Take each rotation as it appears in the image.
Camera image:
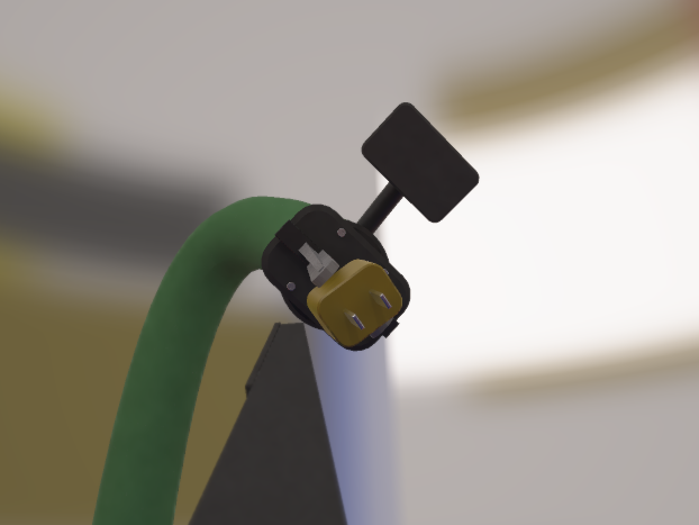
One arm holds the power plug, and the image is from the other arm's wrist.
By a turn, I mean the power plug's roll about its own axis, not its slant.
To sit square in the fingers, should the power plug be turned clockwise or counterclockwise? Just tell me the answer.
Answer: Counterclockwise
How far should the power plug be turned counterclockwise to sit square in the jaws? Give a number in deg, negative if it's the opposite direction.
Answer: +11
